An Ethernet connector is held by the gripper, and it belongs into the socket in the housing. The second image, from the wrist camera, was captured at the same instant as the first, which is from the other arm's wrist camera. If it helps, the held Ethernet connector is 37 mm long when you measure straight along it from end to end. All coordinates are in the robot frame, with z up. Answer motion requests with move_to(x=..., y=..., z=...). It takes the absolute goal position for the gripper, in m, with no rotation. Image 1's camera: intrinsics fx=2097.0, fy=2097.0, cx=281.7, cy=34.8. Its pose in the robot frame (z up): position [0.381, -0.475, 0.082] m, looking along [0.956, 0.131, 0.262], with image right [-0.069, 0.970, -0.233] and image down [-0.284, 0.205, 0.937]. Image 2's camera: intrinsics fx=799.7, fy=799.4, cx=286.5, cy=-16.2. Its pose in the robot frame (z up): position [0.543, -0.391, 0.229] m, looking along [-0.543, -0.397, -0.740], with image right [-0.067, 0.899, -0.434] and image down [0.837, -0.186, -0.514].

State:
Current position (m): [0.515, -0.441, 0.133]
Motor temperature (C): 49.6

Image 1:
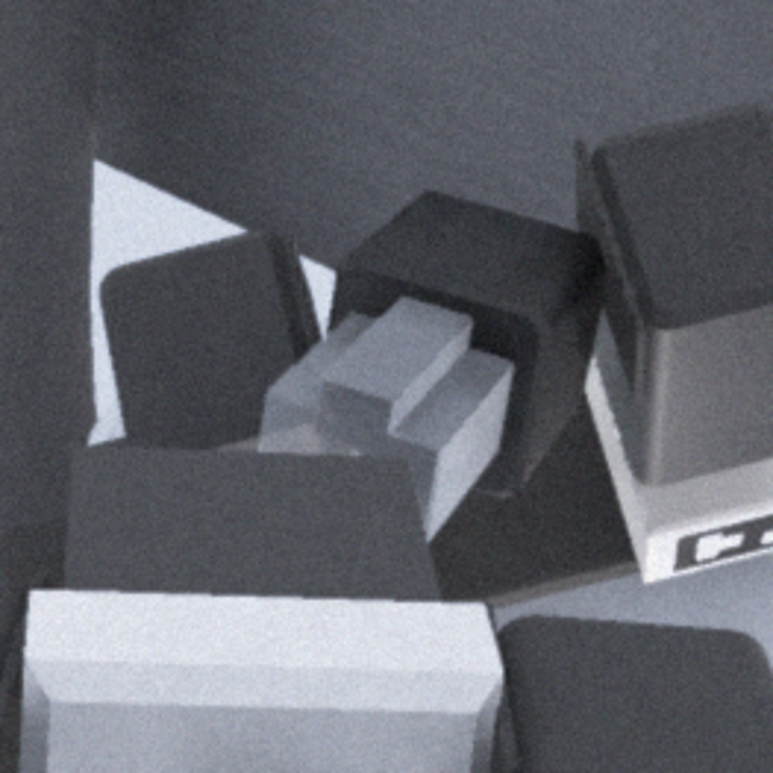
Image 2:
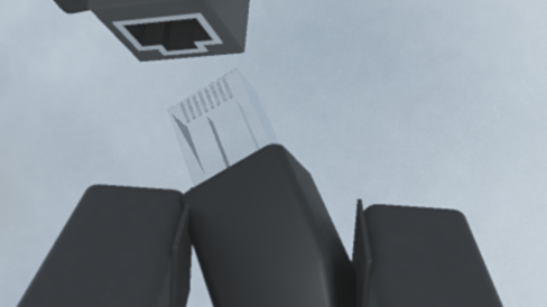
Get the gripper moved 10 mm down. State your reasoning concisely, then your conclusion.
Now at [0.515, -0.441, 0.133]
Move by [0.000, 0.000, -0.010]
x: 0.515 + 0.000 = 0.515
y: -0.441 + 0.000 = -0.441
z: 0.133 - 0.010 = 0.123
So: move_to(x=0.515, y=-0.441, z=0.123)
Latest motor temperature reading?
49.6 C
